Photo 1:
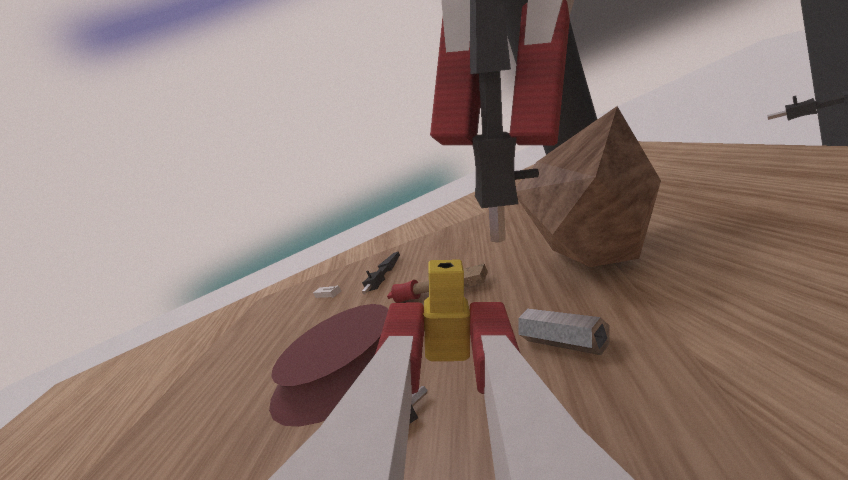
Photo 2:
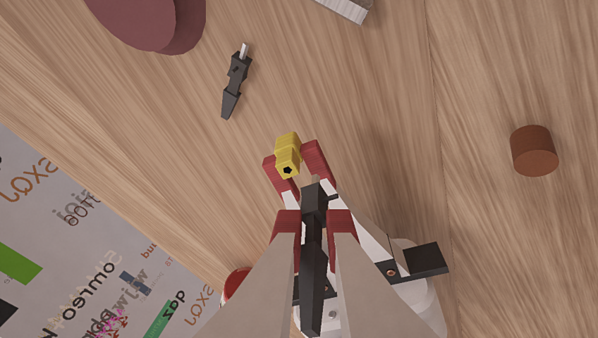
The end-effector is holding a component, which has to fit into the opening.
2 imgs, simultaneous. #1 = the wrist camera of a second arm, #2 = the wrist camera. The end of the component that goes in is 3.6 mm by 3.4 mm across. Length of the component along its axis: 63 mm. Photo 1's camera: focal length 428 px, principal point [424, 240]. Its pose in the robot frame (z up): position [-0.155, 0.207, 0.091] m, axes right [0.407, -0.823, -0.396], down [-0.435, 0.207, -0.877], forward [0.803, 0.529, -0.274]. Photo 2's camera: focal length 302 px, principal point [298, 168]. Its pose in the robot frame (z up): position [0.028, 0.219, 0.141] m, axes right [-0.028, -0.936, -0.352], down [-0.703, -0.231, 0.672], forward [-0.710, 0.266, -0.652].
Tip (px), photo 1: [497, 240]
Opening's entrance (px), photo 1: [445, 265]
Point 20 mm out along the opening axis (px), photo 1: [444, 185]
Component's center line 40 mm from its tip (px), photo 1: [488, 56]
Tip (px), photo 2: [315, 176]
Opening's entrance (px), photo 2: [287, 170]
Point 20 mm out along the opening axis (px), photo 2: [284, 199]
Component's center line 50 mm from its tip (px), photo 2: [311, 288]
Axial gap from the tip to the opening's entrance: 7.4 mm
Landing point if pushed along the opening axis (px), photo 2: [315, 166]
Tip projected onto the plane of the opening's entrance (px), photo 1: [496, 269]
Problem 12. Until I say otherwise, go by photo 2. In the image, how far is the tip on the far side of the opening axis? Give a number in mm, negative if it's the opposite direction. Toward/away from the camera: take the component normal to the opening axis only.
-2.3
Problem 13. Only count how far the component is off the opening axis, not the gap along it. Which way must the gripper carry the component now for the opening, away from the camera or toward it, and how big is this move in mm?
Away from the camera, 2.3 mm.
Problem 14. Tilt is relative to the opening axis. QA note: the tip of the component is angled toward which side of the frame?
Right
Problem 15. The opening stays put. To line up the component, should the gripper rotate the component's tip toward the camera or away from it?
Rotate the tip 5° away from the camera.
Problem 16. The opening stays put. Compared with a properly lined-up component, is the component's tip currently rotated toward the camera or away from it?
The tip is rotated 5° toward the camera.
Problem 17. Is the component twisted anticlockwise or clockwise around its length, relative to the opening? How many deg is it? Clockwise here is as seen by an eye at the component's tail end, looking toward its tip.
Unclear from this view: somewhere between 7° clockwise and 25° anticlockwise. A closer look or another angle would help.
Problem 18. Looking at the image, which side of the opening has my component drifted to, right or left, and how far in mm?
Right, 12.5 mm
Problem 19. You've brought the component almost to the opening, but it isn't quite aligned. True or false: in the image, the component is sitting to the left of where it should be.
False
